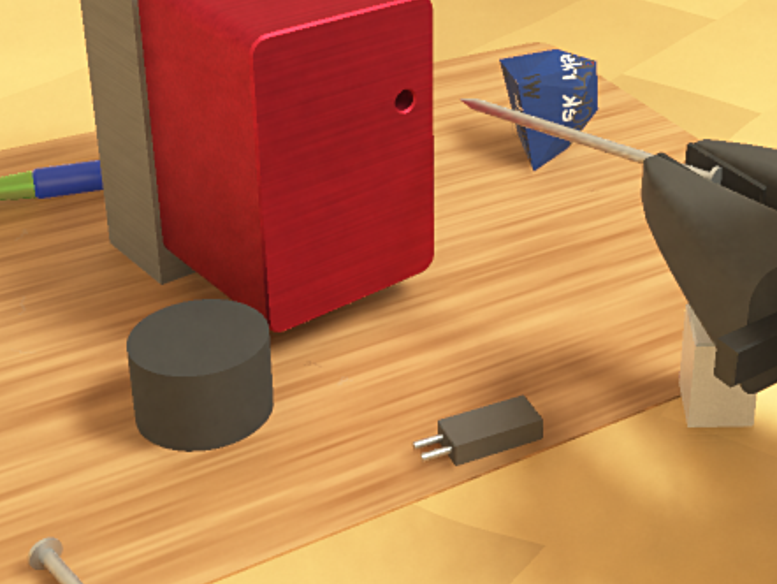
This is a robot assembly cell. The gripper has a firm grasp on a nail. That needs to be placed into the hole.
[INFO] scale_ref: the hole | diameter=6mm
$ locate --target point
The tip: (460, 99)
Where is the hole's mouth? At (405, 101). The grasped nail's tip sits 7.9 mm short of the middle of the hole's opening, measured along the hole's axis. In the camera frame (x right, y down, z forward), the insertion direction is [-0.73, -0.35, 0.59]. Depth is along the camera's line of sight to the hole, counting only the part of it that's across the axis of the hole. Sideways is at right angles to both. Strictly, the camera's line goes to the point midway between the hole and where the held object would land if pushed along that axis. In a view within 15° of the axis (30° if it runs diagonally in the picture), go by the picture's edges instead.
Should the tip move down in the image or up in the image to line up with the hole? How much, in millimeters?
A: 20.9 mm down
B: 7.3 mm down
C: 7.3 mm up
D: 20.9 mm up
B

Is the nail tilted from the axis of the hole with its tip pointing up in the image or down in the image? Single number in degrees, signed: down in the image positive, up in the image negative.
8

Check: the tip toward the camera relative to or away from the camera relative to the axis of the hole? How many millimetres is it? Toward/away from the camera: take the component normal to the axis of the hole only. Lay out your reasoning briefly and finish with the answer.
Tip at (460, 99), hole at (405, 101)
Gap along the axis ≈ 7.9 mm
Pushed straight in, it lands at (442, 89)
Its miss has a component of 26.6 px away from the camera
Scale that way ≈ 2.74 px/mm
Offset = 26.6 / 2.74 = 9.7 mm
=> away, 9.7 mm

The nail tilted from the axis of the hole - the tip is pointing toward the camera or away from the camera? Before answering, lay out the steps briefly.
If it were straight, the nail would be seen about 45° from end-on
It's seen about 54° from end-on
Its tail end leans 54 - 45 = 9° away from the camera, so its tip points toward the camera
=> toward
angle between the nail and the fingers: 18°
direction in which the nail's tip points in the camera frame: [-0.85, -0.26, 0.45]
